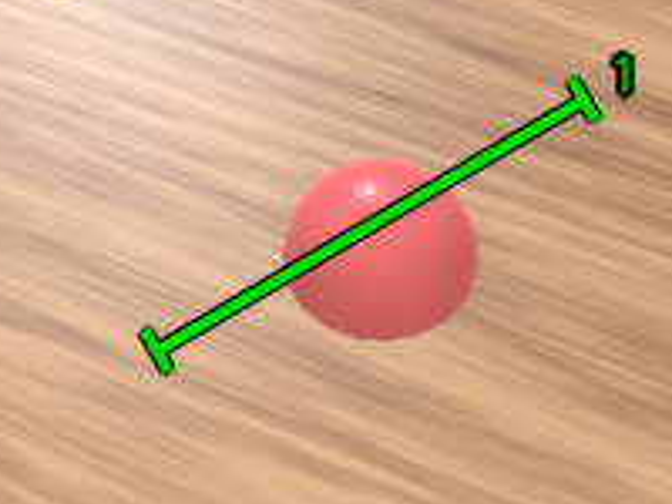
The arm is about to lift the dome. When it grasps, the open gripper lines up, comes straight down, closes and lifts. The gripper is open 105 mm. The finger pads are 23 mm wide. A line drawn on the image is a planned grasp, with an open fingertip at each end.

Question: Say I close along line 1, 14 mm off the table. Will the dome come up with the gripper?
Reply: No
